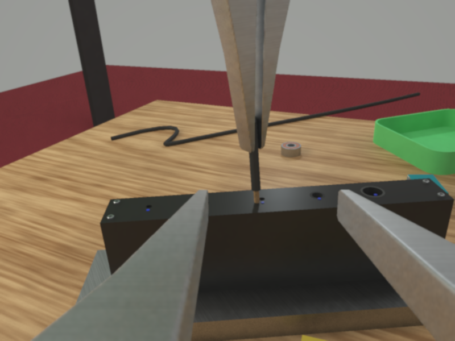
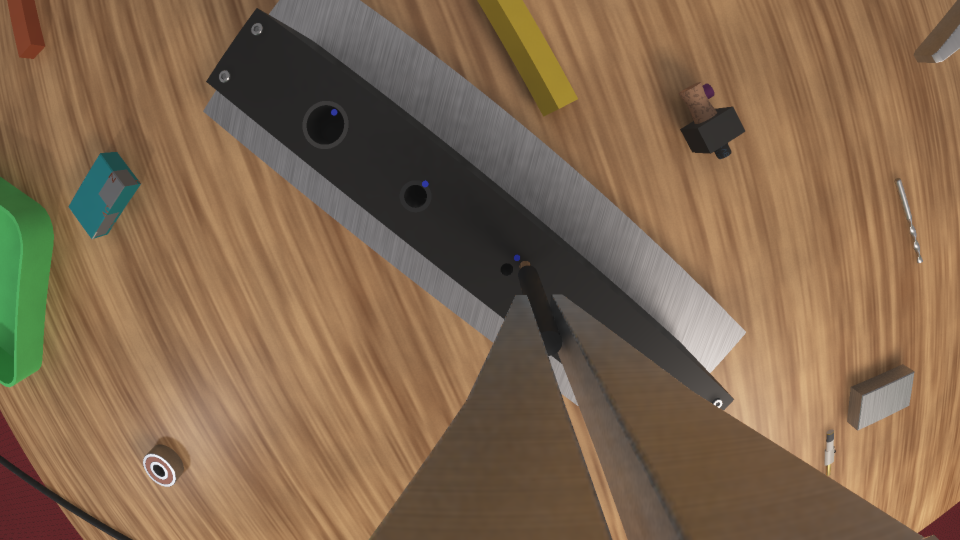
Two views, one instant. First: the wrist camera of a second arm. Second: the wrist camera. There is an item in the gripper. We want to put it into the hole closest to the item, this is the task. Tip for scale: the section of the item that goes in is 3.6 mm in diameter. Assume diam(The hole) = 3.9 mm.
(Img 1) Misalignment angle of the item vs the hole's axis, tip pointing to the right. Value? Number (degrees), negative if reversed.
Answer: 3
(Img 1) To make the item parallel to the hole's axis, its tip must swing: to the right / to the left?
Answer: Left
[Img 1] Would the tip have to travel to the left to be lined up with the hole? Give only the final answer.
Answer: No
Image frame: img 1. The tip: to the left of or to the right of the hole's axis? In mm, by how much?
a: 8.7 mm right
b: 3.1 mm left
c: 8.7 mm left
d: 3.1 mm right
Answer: b
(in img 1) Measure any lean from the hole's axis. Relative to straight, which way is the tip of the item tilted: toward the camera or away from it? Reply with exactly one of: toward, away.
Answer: toward
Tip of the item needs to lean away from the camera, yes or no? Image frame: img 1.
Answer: Yes
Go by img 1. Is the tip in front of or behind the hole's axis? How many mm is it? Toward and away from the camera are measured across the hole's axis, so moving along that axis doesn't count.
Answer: 5.0 mm in front
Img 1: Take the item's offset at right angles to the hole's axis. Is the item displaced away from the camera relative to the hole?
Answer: No
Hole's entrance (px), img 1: (261, 198)
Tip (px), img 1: (256, 202)
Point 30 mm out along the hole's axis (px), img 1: (261, 156)
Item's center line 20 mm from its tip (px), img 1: (255, 173)
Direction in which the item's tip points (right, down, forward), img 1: [0.09, 0.92, 0.39]
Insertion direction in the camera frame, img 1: [0.05, 0.90, 0.43]
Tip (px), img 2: (525, 266)
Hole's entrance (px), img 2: (506, 269)
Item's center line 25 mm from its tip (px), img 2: (533, 293)
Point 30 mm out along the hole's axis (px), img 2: (513, 297)
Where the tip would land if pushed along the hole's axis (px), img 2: (525, 265)
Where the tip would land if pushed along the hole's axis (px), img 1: (256, 202)
